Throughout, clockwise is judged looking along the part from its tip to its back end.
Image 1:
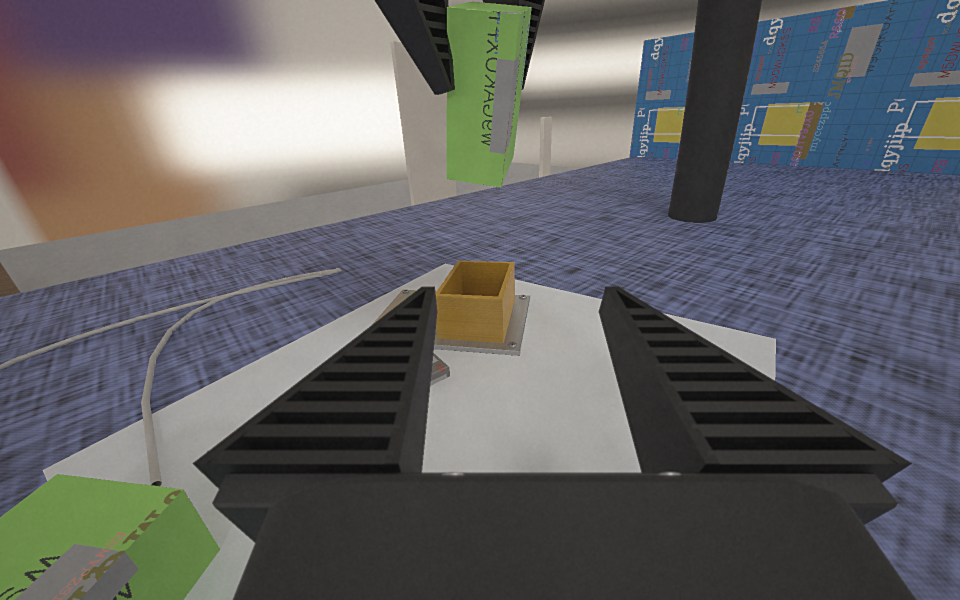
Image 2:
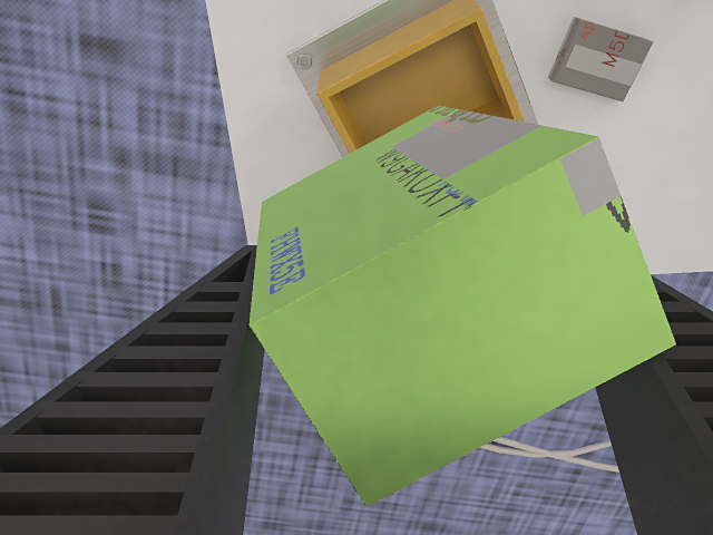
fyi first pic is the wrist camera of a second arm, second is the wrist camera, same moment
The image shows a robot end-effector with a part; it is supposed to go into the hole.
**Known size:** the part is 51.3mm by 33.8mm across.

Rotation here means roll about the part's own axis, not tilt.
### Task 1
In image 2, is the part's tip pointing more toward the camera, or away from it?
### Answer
away
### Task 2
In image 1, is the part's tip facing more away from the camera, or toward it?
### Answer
away
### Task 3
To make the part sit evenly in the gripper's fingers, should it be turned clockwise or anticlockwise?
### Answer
anticlockwise
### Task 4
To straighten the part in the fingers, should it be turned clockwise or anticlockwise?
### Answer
anticlockwise
